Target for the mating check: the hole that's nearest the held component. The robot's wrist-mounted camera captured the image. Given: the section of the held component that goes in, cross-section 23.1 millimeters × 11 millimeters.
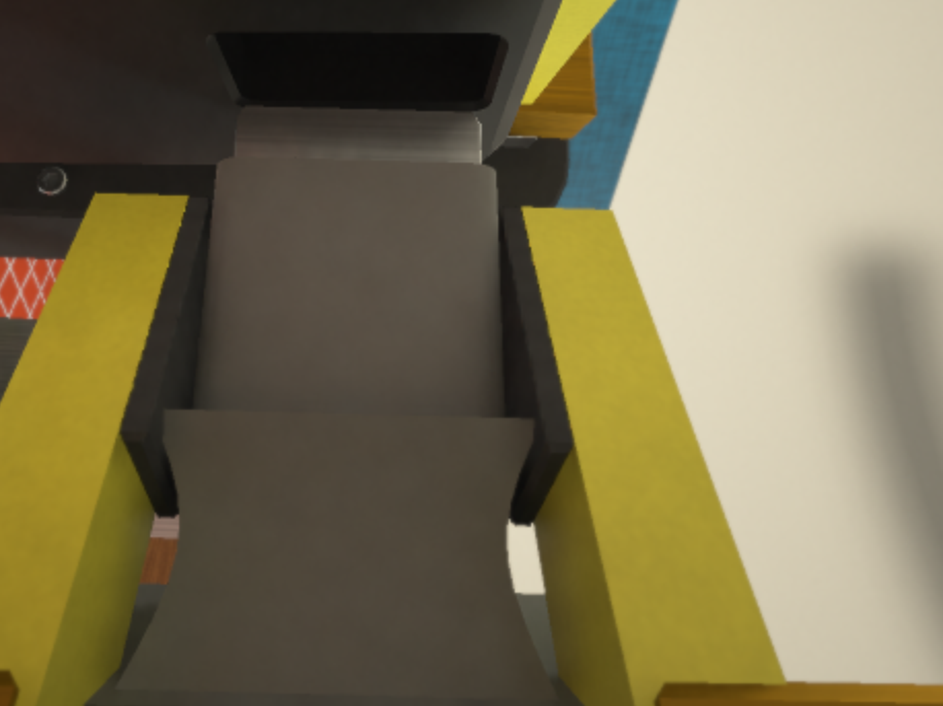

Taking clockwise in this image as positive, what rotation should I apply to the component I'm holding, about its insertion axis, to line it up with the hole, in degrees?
-2.1°
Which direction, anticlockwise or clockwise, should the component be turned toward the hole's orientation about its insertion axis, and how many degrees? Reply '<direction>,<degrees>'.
anticlockwise,2.1
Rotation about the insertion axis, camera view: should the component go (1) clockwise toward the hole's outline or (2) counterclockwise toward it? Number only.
2
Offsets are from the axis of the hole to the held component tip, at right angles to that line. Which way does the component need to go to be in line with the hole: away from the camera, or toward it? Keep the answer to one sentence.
It needs to go toward the camera.
